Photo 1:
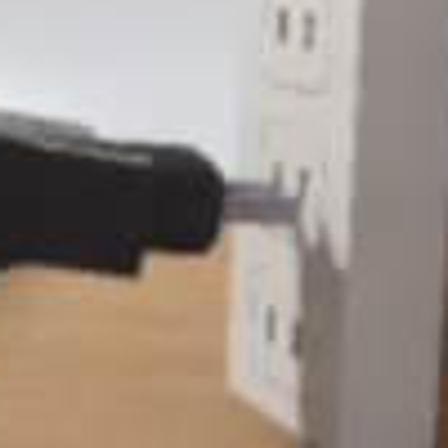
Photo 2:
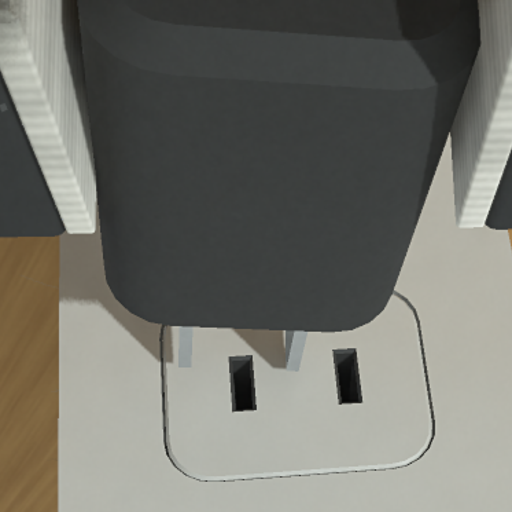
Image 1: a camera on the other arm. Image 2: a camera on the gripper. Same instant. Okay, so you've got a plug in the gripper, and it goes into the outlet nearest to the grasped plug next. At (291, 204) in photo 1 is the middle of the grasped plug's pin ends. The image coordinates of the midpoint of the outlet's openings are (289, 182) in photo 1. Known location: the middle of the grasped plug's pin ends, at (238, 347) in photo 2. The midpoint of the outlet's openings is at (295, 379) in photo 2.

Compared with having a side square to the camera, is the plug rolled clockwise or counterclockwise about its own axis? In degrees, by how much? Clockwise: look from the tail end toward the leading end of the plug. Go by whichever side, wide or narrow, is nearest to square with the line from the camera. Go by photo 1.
Can't tell exactly from this view: somewhere between 21° clockwise and 10° counterclockwise. A closer look or another angle would help.
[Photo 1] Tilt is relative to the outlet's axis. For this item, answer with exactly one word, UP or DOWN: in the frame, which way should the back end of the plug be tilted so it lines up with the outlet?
DOWN
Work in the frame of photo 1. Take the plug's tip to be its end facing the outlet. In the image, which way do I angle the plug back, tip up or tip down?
Tip up
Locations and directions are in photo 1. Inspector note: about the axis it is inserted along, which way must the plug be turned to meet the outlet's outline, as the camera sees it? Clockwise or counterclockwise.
counterclockwise
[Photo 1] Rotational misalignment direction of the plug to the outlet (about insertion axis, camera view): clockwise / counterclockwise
clockwise
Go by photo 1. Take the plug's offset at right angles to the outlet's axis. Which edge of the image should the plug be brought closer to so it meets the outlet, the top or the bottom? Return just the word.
top
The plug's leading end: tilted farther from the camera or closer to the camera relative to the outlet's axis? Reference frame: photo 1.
closer
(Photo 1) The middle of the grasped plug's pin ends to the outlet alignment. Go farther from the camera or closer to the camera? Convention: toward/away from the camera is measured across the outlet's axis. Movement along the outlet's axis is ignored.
farther
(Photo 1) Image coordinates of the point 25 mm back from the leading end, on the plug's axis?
(177, 198)
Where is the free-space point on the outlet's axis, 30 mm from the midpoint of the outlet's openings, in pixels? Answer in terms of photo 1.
(158, 187)
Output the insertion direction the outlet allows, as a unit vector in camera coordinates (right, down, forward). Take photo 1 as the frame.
[0.92, -0.07, 0.38]
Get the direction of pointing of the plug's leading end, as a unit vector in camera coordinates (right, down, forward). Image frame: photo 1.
[0.95, 0.02, 0.31]
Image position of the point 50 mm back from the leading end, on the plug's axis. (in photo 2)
(277, 22)
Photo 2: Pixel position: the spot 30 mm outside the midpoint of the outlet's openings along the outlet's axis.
(295, 213)
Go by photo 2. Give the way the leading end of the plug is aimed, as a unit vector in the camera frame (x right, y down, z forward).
[-0.12, 0.34, 0.93]
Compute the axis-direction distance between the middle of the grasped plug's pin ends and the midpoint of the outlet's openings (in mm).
2.4 mm
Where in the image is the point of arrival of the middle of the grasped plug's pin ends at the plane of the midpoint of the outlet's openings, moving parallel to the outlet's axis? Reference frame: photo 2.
(239, 358)
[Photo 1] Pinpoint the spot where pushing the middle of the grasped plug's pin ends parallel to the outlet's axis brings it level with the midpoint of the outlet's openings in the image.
(301, 204)
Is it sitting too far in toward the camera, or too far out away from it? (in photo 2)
Too far out away from it
